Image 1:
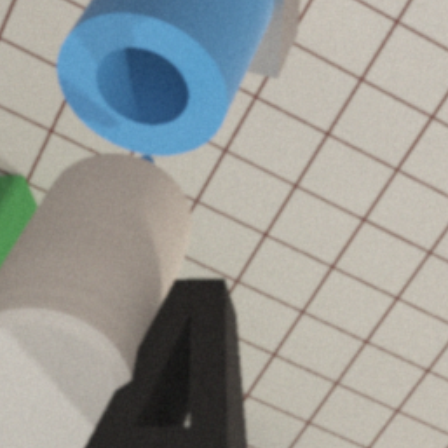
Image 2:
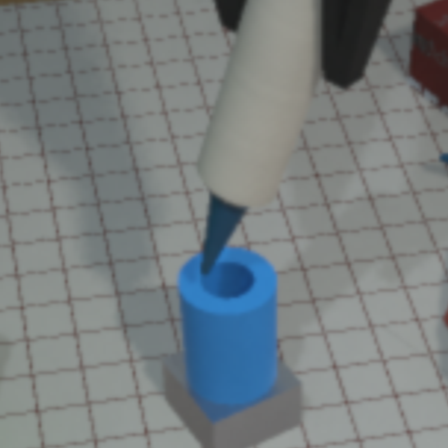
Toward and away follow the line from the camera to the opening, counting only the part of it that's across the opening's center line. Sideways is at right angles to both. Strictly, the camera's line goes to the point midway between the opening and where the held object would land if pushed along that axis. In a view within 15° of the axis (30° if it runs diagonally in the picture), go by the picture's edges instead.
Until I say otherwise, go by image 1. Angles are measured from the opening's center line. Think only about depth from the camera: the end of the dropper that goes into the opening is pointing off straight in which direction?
Away from the camera
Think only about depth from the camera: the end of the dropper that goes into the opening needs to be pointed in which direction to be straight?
Toward the camera
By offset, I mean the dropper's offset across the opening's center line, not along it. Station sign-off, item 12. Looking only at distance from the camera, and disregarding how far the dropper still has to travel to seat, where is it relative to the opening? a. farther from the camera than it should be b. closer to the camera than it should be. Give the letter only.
a
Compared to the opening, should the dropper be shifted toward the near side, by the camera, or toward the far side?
Toward the near side, 5 mm.
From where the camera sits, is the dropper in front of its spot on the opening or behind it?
behind
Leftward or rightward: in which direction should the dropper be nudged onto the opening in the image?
Leftward
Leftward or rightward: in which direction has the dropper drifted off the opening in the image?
Rightward
